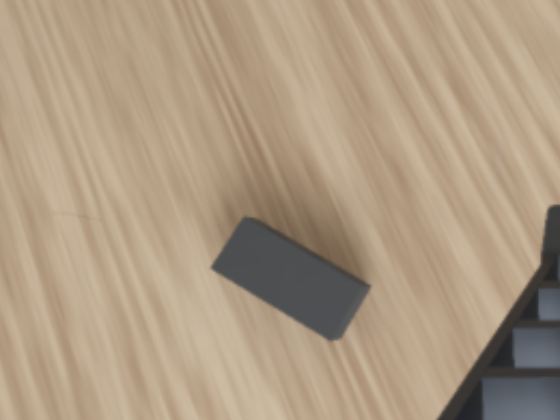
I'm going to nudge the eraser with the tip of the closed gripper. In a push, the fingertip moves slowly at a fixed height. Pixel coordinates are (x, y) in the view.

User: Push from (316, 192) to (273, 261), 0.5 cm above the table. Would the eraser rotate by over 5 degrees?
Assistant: Yes.

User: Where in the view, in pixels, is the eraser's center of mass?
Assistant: (292, 277)

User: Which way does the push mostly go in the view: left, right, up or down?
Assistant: down
